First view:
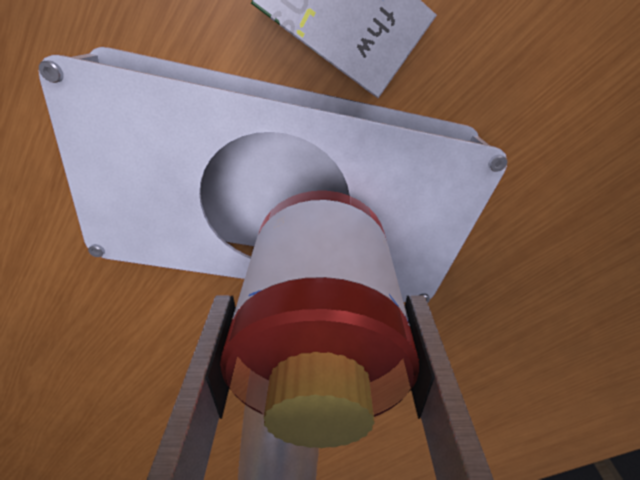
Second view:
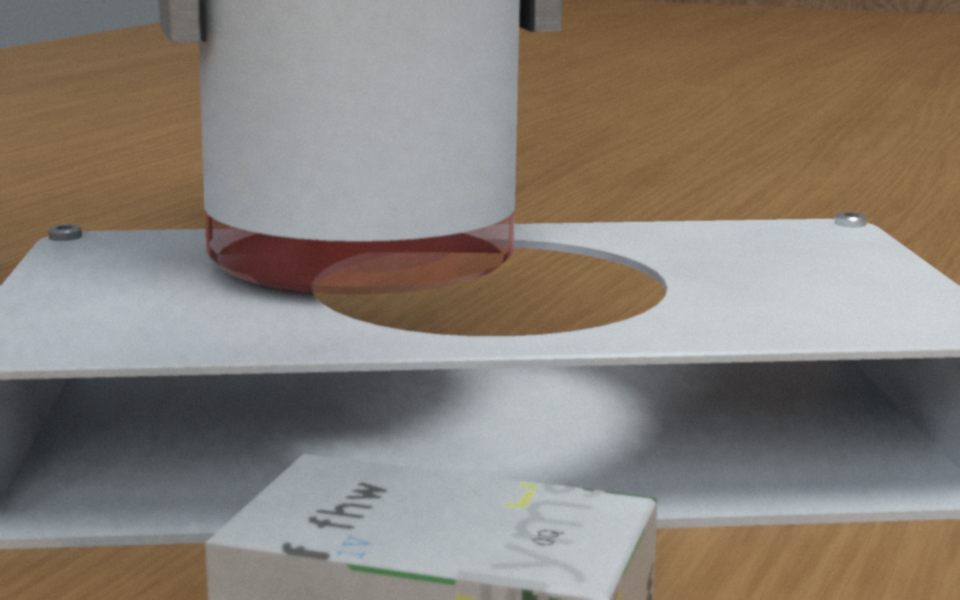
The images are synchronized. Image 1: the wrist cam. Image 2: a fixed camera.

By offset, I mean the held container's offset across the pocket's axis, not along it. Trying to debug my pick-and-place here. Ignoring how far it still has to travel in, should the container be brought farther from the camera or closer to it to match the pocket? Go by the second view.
Closer

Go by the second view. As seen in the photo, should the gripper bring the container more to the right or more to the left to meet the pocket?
It should bring it more to the right.

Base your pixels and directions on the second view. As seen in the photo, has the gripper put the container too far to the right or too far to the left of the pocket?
It has put it too far to the left.

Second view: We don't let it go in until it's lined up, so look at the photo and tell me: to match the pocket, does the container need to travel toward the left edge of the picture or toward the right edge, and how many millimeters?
Toward the right edge, 24.7 mm
